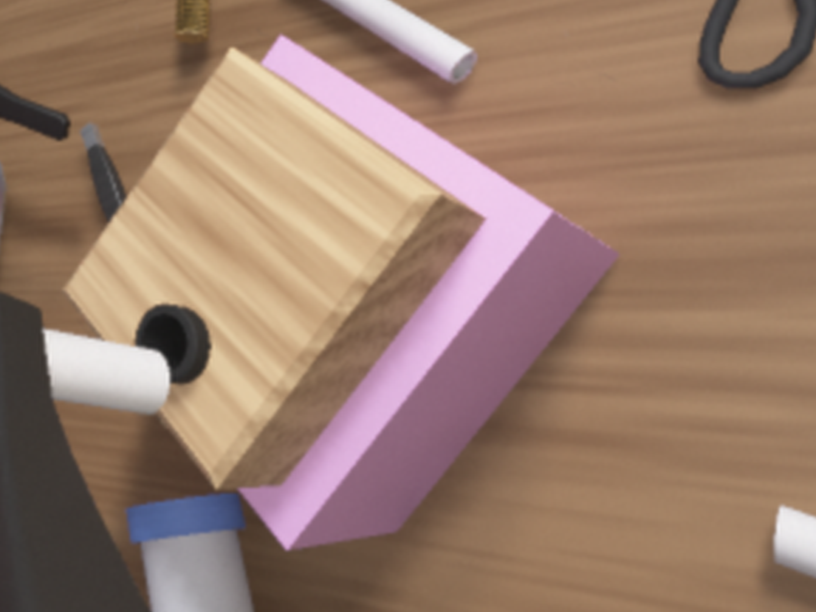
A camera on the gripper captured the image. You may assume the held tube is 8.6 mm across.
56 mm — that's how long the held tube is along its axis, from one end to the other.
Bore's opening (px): (163, 342)
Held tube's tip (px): (149, 381)
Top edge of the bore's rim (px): (165, 313)
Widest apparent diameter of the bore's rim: 58 px
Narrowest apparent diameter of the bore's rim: 46 px
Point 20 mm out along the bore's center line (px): (89, 332)
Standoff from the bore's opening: 17.9 mm
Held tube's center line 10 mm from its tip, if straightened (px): (107, 378)
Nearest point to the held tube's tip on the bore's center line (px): (97, 333)
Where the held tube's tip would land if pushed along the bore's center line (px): (215, 387)

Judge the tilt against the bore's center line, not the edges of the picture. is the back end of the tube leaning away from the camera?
yes

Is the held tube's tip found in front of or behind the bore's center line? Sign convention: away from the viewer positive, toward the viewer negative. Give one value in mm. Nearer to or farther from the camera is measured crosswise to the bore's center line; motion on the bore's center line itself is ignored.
-10.1

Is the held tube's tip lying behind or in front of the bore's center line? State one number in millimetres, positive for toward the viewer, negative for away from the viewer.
10.1
